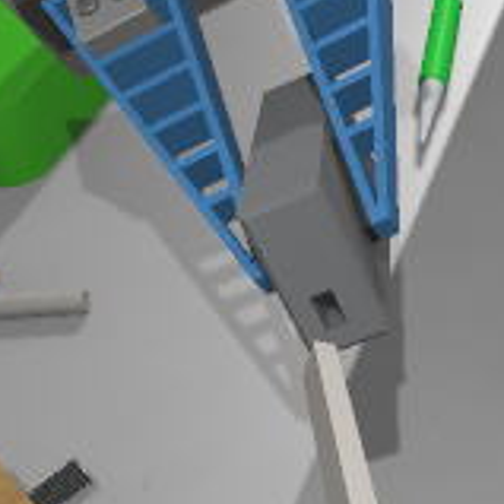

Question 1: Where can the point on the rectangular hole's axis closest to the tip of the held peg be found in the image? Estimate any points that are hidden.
[327, 343]
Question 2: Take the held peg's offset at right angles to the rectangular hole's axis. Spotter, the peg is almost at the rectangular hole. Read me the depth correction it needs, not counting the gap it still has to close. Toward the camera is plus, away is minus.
+3.9 mm
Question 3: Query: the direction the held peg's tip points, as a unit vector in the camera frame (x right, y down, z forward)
[-0.14, -0.43, 0.89]
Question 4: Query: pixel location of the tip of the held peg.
[318, 361]
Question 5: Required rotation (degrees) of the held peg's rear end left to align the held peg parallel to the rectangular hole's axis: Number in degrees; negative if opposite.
7
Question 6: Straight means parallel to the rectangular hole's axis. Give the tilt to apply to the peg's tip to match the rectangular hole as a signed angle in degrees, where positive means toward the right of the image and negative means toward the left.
+7°
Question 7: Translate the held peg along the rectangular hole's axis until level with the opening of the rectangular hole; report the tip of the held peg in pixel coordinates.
[321, 329]
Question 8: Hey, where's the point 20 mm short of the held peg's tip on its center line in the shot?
[330, 413]
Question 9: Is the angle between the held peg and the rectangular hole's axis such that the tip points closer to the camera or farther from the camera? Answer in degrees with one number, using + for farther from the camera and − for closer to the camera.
5
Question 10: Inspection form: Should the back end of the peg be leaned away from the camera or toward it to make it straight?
The back end should be leaned 5° away from the camera.
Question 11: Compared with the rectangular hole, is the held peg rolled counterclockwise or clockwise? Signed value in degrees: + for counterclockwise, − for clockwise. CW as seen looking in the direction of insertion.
-39
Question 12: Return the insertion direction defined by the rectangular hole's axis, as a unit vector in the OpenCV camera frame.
[0.00, -0.51, 0.86]
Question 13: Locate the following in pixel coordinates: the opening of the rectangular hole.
[328, 311]
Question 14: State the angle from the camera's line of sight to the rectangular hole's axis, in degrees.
28
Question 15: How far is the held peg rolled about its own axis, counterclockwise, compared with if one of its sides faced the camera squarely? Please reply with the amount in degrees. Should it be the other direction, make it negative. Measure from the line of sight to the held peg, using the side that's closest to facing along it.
-26
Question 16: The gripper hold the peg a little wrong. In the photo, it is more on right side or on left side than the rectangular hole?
Left side
